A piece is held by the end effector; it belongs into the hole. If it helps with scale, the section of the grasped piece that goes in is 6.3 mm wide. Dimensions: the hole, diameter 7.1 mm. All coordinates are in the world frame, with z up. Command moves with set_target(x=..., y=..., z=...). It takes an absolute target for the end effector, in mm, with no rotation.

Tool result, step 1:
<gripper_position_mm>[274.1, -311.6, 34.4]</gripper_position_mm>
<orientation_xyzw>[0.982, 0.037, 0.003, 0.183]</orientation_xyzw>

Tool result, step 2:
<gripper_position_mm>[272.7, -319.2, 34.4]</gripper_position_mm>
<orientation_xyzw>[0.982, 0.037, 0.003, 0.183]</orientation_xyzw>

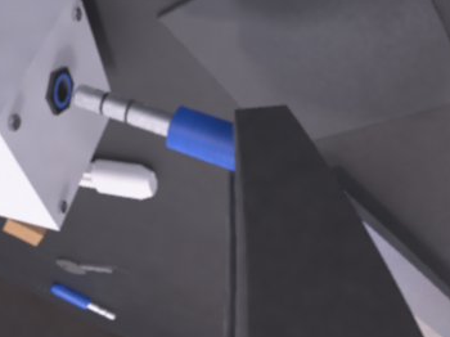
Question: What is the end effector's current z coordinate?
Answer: 34.4
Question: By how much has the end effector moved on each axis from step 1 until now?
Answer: [-1.4, -7.6, 0.0]
